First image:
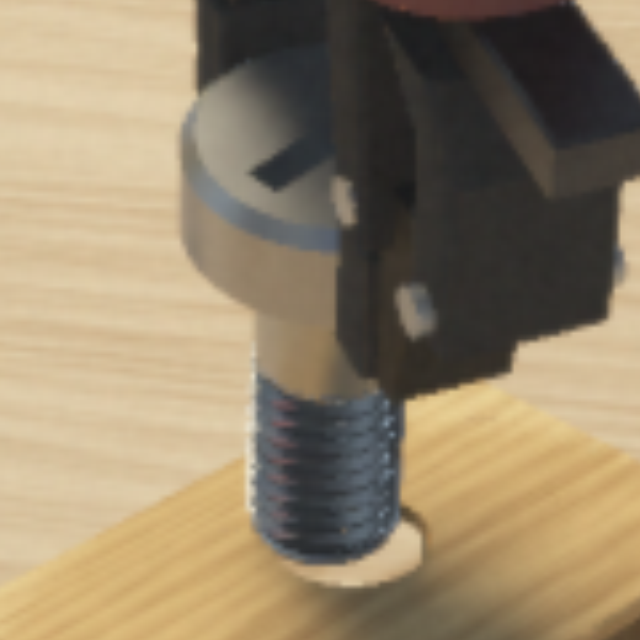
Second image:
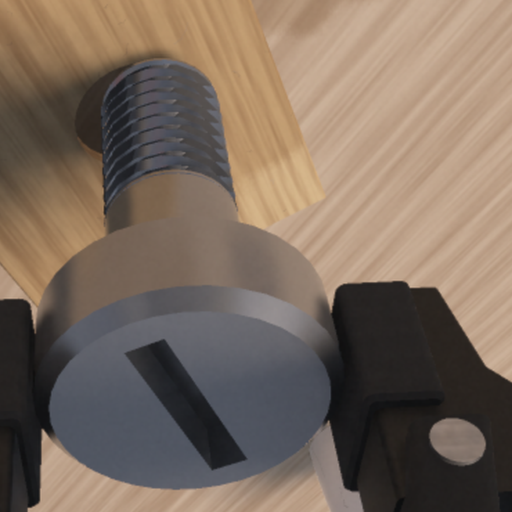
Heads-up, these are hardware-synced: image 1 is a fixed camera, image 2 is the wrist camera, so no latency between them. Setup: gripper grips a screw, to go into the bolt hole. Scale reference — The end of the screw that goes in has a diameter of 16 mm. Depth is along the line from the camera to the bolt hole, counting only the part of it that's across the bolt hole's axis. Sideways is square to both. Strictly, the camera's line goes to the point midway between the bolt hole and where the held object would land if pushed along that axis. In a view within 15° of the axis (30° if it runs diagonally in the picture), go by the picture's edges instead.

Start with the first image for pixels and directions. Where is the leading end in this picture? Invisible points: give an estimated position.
(323, 513)
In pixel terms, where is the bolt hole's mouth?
(352, 539)
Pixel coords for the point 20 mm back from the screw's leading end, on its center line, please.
(328, 371)
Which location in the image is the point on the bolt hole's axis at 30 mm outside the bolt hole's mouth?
(348, 283)
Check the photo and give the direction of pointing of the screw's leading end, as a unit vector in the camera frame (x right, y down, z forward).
[-0.04, 0.82, 0.56]
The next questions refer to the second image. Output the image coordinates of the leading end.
(159, 108)
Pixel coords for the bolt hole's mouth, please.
(134, 116)
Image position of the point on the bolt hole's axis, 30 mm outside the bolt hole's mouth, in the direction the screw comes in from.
(200, 270)
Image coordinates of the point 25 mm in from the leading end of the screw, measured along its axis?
(172, 233)
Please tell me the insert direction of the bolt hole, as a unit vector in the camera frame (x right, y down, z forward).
[-0.26, -0.74, 0.63]
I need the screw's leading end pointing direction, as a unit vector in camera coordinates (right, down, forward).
[-0.04, -0.74, 0.67]
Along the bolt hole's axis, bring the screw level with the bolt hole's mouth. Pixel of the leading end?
(156, 100)
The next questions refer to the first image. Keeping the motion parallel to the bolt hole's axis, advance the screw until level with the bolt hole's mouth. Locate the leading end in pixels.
(323, 528)
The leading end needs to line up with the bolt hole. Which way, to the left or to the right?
right
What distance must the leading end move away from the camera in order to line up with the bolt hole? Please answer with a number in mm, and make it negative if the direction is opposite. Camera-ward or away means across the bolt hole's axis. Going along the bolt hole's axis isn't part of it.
-2.1
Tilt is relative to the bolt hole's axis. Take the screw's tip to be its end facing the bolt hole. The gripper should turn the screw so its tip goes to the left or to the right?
So the tip goes to the right.
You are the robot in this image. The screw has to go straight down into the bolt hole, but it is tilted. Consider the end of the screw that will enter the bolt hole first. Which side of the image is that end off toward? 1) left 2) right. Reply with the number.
1
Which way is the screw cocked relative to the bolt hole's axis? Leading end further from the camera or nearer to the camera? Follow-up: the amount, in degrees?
12 deg further
